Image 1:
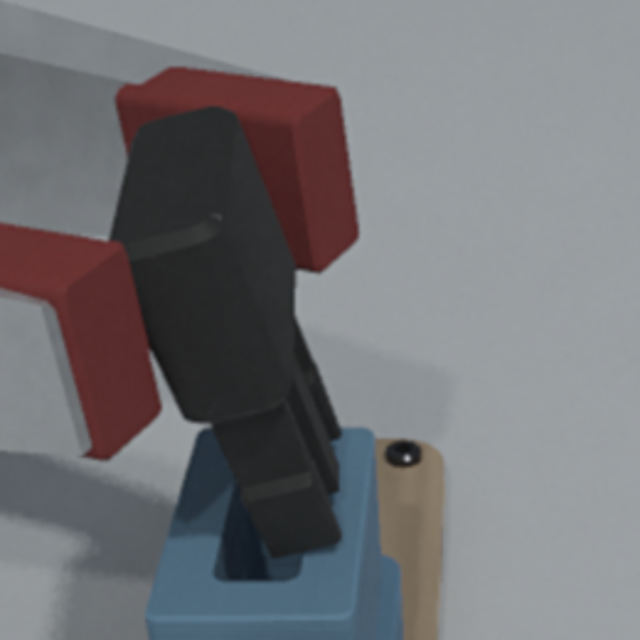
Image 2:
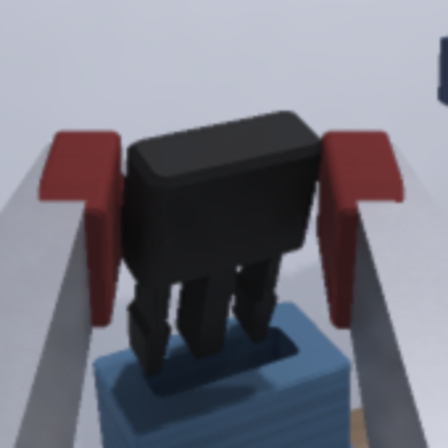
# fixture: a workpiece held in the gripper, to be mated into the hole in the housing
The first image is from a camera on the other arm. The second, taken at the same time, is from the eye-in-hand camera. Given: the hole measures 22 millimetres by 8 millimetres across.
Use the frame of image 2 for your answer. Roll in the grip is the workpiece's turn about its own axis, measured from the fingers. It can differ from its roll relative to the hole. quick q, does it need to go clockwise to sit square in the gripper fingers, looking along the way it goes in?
yes

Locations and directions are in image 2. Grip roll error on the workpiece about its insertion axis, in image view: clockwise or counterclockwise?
counterclockwise

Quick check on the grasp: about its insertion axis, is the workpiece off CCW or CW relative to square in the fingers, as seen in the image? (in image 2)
CCW

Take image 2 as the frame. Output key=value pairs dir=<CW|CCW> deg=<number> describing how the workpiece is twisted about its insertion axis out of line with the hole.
dir=CCW deg=4

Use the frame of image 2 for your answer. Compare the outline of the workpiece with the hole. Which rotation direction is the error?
Counterclockwise

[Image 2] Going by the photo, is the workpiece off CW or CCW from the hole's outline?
It's off 4° CCW.

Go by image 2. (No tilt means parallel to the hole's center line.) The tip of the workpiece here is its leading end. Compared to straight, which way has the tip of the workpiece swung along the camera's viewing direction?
Away from the camera

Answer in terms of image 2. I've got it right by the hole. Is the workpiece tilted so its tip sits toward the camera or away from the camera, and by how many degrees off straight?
Tip away from the camera, 12°

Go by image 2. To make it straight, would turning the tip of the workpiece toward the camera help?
Yes

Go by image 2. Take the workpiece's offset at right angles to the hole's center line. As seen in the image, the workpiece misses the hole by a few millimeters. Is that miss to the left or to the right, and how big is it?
To the left, 3.0 mm

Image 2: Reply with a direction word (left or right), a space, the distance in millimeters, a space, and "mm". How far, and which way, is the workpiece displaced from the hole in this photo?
left 3.0 mm

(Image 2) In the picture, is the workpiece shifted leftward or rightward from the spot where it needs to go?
It's shifted leftward.

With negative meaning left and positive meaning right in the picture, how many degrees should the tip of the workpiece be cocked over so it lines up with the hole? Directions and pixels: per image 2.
9°

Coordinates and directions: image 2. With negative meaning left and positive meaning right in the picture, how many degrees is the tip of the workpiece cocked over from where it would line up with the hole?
-9°

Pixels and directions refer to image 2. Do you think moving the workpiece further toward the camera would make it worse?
No

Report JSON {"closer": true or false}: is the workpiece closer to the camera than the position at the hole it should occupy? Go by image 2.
{"closer": false}

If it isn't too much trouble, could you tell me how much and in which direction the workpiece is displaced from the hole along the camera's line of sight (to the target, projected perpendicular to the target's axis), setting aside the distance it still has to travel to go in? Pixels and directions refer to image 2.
2.7 mm away from the camera
